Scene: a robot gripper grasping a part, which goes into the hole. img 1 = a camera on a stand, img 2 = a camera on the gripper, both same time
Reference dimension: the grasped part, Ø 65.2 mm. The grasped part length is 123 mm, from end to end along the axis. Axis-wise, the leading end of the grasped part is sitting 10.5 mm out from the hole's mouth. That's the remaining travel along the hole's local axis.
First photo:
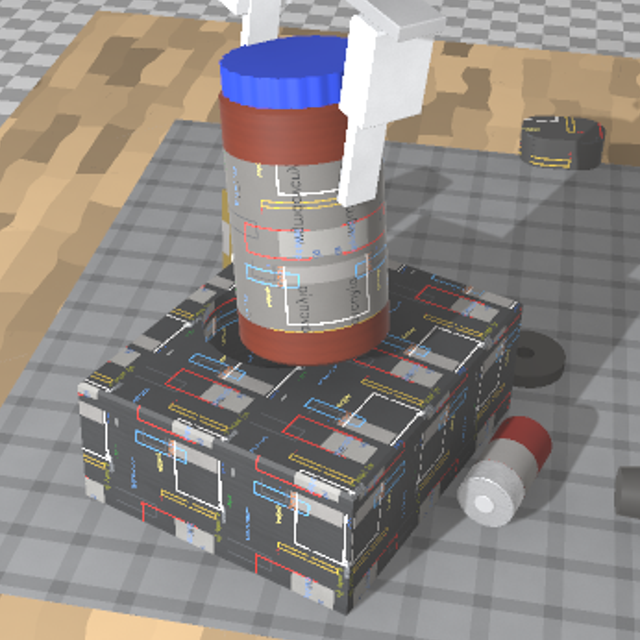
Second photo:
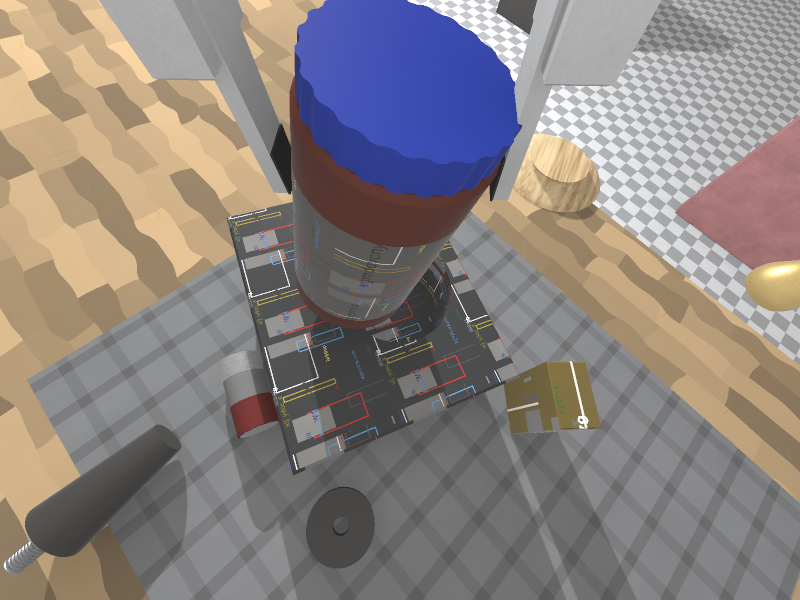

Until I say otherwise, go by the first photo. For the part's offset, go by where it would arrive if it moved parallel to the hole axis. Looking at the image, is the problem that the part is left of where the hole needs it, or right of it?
It's right of it.
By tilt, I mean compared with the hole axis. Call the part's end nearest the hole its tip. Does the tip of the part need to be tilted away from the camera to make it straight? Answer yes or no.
yes
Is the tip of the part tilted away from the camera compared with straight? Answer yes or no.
no
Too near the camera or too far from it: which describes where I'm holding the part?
Too near the camera.
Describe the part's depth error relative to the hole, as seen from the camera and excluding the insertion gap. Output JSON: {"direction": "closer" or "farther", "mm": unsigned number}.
{"direction": "closer", "mm": 22.0}
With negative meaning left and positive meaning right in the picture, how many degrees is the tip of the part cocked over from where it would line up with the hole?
5°
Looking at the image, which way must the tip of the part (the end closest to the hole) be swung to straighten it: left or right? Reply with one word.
left
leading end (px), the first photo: [314, 332]
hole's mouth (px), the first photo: [279, 322]
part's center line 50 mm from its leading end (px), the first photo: [308, 226]
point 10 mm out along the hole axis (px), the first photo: [279, 304]
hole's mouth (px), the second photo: [396, 288]
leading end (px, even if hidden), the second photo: [353, 277]
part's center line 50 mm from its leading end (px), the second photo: [368, 229]
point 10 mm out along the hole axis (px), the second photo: [398, 280]
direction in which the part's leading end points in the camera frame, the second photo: [-0.26, 0.37, 0.89]
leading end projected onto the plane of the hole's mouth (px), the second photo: [353, 284]
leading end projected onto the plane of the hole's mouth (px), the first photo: [314, 351]
